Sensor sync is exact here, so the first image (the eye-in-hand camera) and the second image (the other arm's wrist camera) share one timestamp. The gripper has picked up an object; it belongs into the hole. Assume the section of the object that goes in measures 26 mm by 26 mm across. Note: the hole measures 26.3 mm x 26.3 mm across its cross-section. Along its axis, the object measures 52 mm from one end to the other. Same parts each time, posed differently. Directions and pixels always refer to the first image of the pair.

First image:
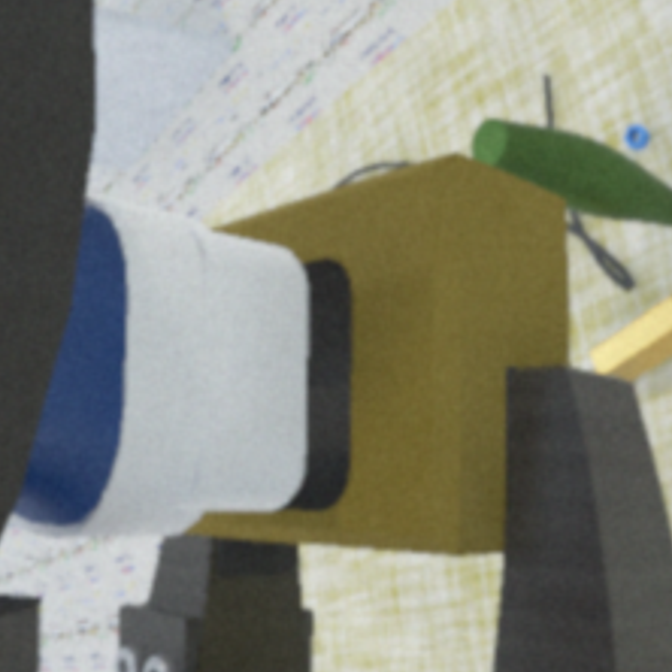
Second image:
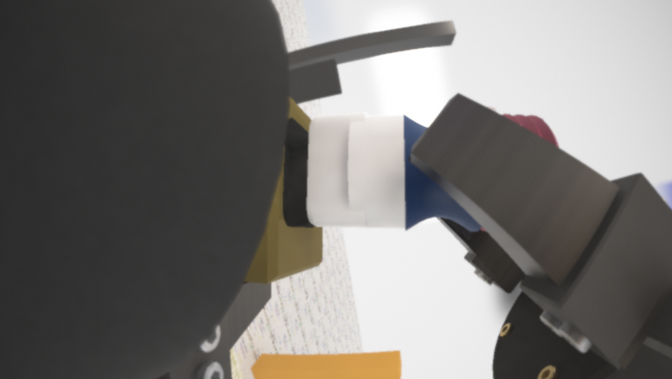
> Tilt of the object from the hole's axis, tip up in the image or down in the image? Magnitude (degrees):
0°

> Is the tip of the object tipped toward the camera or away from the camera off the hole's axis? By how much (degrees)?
0°

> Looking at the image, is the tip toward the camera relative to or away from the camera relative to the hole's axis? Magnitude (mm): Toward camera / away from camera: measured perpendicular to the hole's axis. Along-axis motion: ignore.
0.0 mm
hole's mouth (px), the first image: (266, 388)
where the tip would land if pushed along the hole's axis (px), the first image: (266, 388)
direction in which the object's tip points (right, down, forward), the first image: [0.78, 0.03, 0.62]

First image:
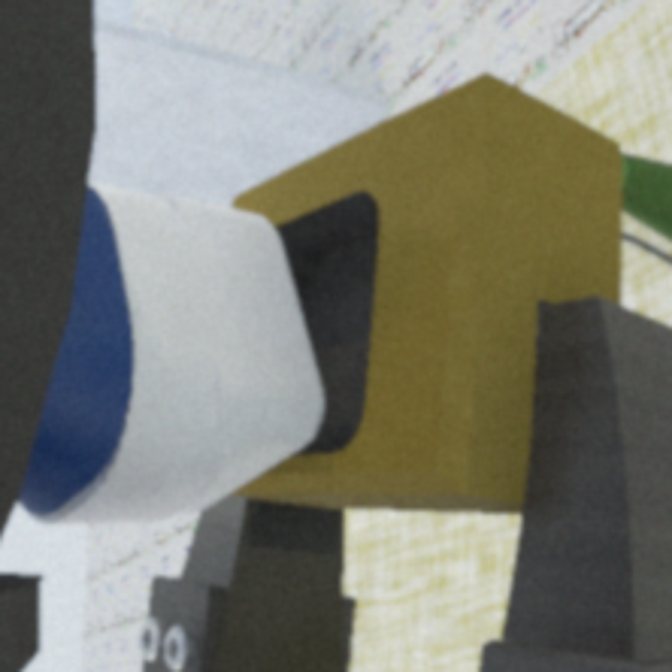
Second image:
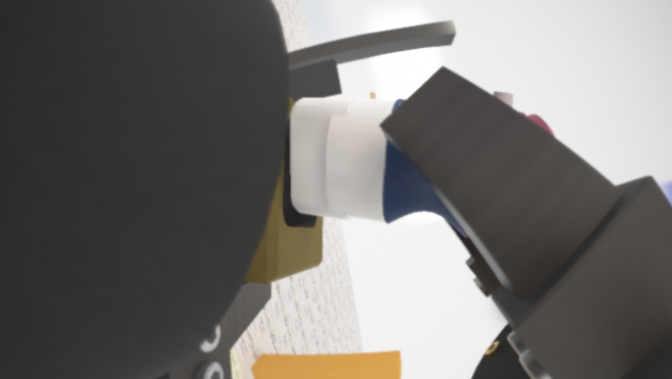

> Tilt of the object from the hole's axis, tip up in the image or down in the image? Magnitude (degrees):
4° up

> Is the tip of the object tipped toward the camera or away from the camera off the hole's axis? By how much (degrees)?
10° away

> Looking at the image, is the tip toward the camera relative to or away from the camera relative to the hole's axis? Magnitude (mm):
4.6 mm away
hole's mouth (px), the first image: (295, 330)
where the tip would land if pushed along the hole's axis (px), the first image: (262, 376)
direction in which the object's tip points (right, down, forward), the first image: [0.78, 0.03, 0.62]

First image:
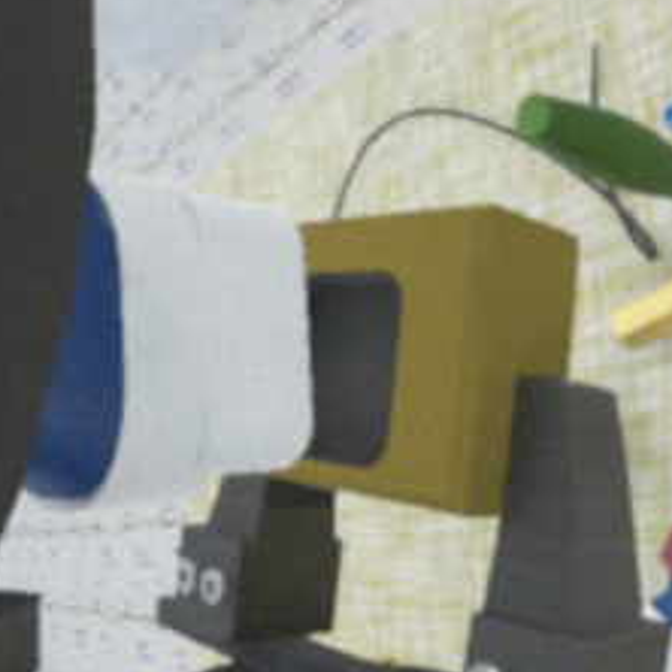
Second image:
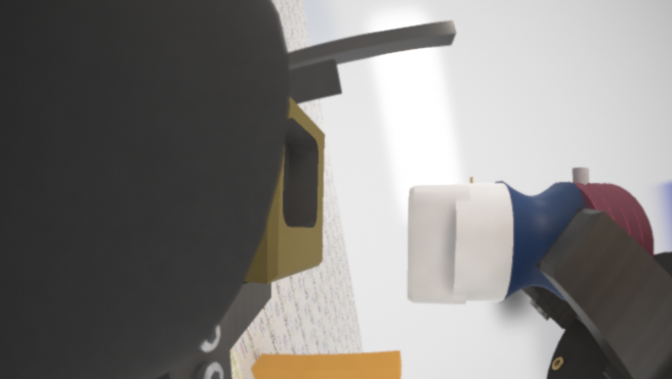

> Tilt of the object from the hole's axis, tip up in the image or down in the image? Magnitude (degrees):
5° up

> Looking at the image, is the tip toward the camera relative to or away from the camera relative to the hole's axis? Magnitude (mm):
15.6 mm toward
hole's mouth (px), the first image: (326, 366)
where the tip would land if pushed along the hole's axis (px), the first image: (410, 371)
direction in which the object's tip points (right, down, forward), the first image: [0.80, -0.05, 0.60]

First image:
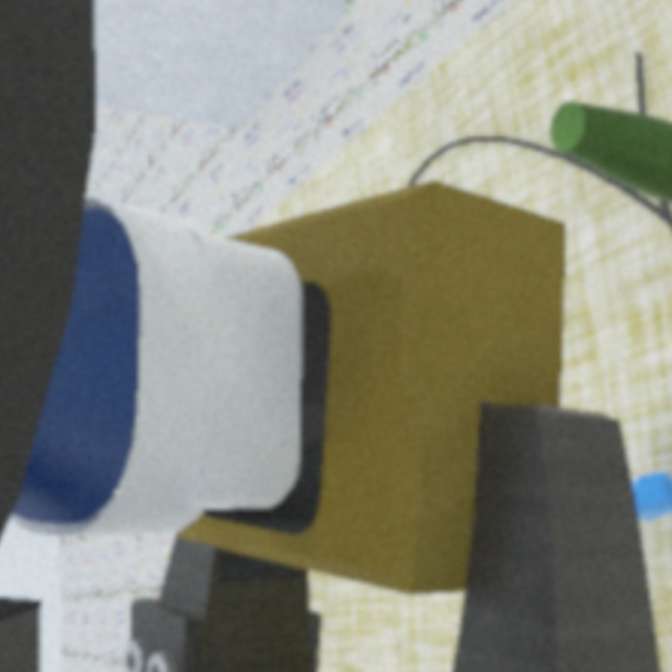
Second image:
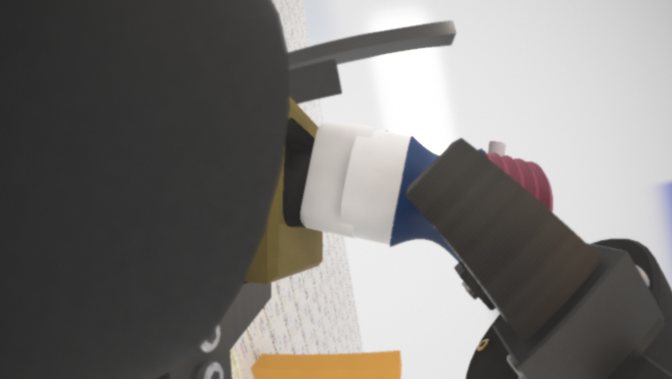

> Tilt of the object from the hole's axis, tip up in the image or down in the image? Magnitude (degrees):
1° down

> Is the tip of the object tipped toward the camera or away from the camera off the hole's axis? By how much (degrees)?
11° away

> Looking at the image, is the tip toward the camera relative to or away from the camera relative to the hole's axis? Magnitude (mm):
0.3 mm away
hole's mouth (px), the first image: (255, 407)
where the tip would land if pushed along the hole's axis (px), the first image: (255, 388)
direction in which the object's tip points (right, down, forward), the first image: [0.72, 0.03, 0.69]

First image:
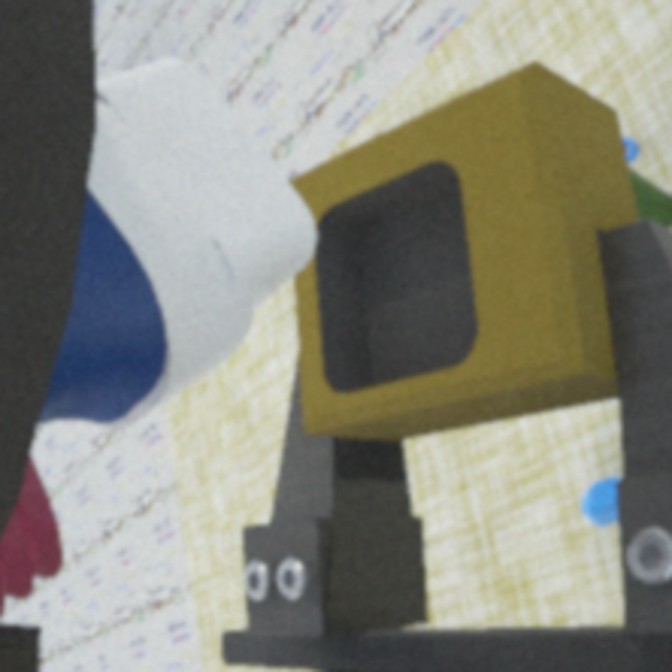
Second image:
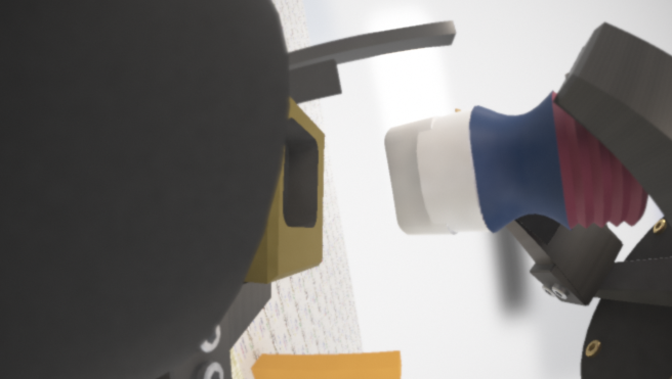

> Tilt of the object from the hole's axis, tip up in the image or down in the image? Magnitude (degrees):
29° up

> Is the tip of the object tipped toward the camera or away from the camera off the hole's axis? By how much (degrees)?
14° away

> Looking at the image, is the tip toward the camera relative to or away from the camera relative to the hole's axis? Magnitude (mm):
1.7 mm away
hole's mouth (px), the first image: (388, 279)
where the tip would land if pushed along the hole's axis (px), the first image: (385, 250)
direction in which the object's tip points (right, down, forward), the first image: [0.65, -0.50, 0.57]

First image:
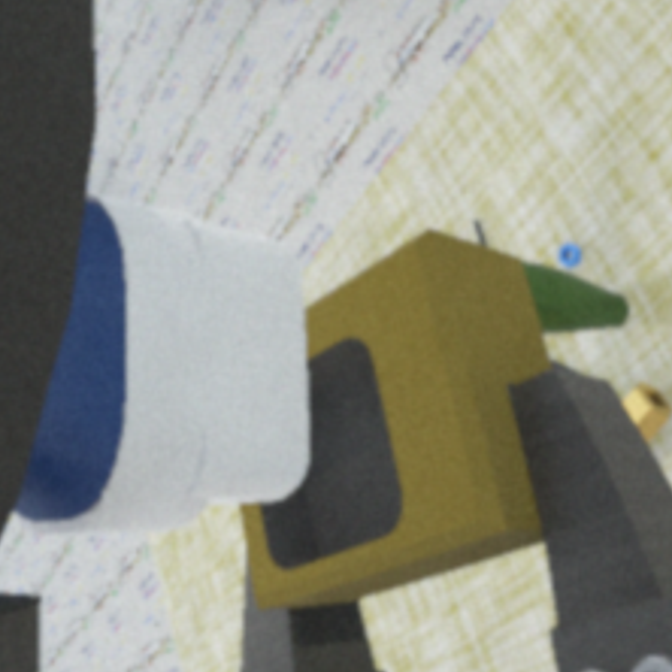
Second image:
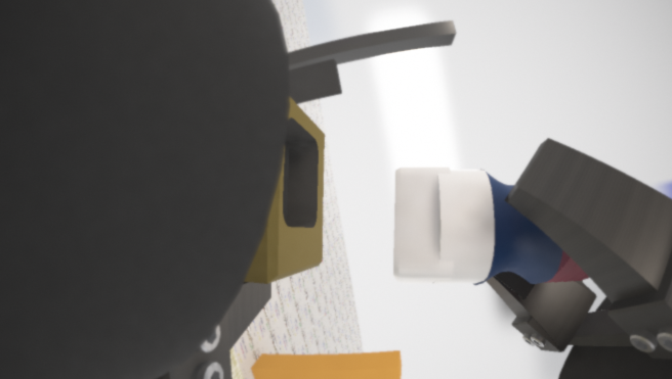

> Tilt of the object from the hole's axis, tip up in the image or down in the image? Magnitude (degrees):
0°

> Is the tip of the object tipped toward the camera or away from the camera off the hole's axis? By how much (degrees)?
0°

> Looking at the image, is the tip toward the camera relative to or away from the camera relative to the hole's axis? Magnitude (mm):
11.1 mm toward
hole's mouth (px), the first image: (316, 457)
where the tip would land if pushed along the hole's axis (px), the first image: (382, 398)
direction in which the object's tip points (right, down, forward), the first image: [0.78, 0.03, 0.62]
